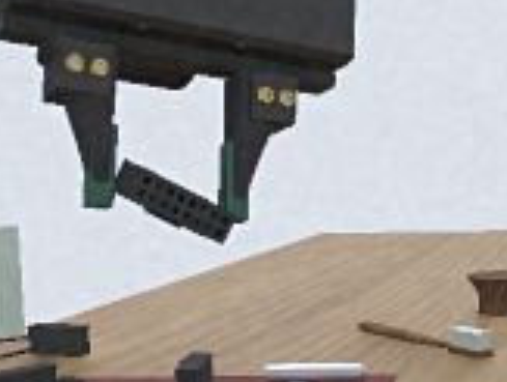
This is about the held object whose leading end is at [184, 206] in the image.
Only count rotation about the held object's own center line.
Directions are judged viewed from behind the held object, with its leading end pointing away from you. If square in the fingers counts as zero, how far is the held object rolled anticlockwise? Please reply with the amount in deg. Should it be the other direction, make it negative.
19
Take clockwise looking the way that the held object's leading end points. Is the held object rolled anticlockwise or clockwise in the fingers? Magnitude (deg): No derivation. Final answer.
anticlockwise, 19°
